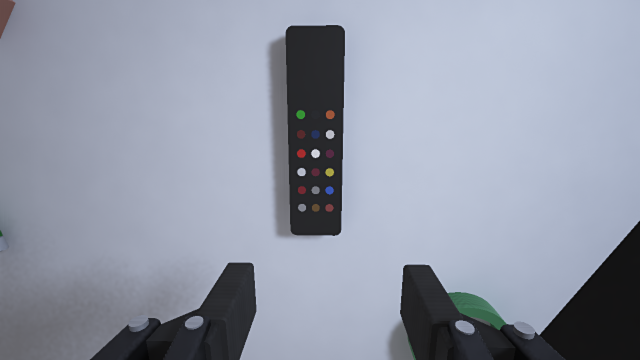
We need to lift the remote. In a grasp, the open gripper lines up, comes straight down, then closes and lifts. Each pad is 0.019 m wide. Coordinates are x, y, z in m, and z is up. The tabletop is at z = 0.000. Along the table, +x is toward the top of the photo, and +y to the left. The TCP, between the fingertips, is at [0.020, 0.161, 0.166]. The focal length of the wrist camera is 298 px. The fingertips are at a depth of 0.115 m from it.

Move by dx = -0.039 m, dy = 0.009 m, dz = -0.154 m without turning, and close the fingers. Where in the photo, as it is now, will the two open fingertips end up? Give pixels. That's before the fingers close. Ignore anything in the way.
[288, 226] and [349, 226]

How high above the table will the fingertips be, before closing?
0.012 m

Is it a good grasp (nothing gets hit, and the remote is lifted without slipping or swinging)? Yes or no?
Yes
